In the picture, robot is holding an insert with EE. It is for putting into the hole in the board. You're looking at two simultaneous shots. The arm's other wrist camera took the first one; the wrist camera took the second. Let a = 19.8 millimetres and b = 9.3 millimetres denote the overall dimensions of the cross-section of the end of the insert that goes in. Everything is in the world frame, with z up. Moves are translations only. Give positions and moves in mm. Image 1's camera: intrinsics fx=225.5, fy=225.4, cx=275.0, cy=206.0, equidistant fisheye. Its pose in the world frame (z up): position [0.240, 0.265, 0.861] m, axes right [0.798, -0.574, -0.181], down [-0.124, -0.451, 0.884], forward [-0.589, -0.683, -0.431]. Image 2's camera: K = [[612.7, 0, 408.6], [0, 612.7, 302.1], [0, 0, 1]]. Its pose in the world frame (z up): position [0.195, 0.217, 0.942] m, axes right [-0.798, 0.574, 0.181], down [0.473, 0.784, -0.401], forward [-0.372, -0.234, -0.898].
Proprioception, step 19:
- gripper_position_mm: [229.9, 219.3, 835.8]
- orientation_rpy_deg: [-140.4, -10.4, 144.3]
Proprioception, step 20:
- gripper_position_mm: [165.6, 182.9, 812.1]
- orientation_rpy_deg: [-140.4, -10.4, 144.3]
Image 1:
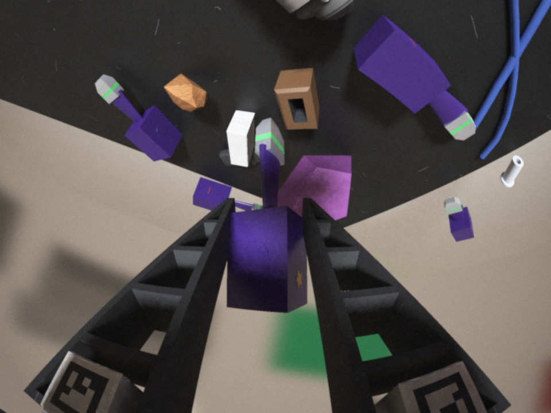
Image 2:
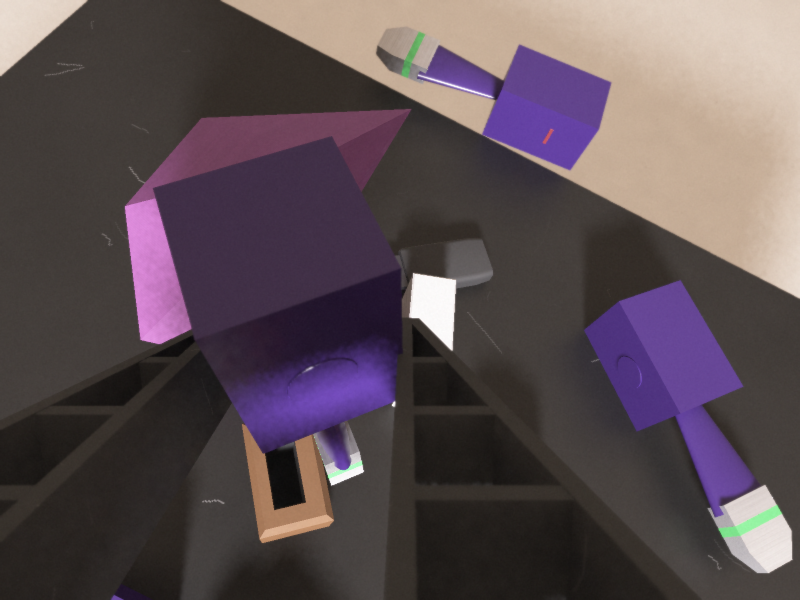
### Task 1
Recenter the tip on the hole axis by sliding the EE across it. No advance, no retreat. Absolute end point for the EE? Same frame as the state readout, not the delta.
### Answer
[180.0, 176.7, 812.1]

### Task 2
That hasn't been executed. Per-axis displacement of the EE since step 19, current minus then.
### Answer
[-64.3, -36.4, -23.7]
